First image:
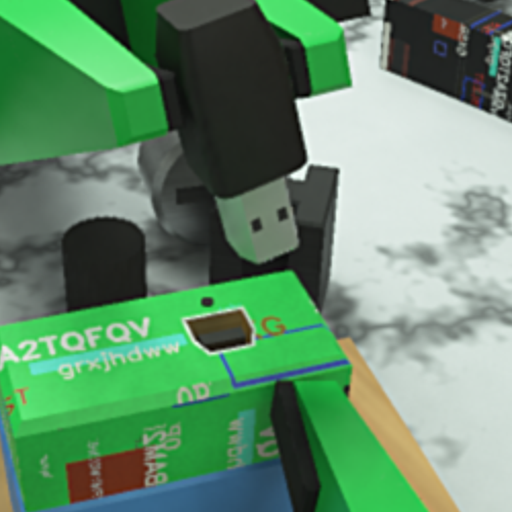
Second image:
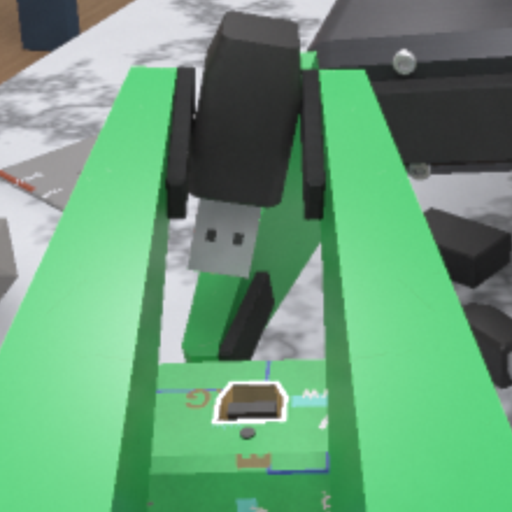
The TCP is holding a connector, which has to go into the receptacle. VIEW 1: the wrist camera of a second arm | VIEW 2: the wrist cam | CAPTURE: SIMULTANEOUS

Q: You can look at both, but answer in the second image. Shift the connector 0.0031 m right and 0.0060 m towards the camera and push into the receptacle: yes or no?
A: No. Tilt the connector's top 12 degrees left and 5 degrees away from the camera, pivoting on its lower end. Turn it 3 degrees clockwise, as seen from its top. Then make that move, and push it straight in.
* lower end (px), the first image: (266, 242)
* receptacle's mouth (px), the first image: (222, 331)
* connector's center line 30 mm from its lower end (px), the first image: (212, 31)
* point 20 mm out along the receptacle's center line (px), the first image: (224, 211)
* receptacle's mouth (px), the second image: (251, 401)
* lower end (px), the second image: (219, 259)
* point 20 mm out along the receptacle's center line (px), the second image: (243, 266)
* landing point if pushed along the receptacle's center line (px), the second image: (227, 377)
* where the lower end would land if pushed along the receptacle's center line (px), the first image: (261, 350)
